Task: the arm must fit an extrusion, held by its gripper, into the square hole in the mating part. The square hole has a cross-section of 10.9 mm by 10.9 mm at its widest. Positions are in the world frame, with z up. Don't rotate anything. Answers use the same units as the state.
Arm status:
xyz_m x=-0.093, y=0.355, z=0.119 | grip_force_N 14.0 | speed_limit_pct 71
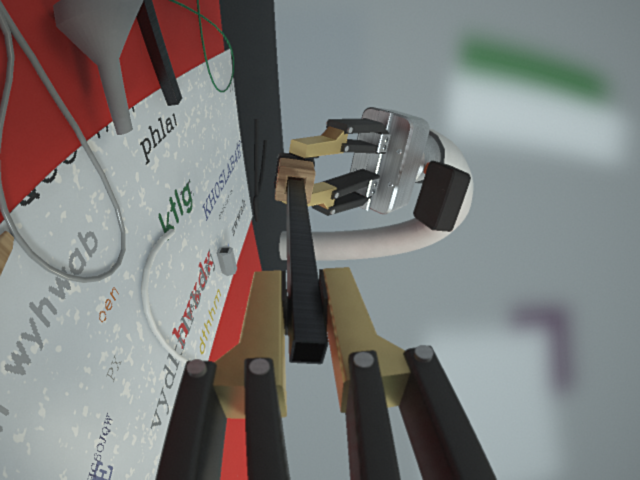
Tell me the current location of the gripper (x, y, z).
x=-0.093, y=0.355, z=0.119
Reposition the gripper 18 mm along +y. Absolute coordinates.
x=-0.093, y=0.373, z=0.119
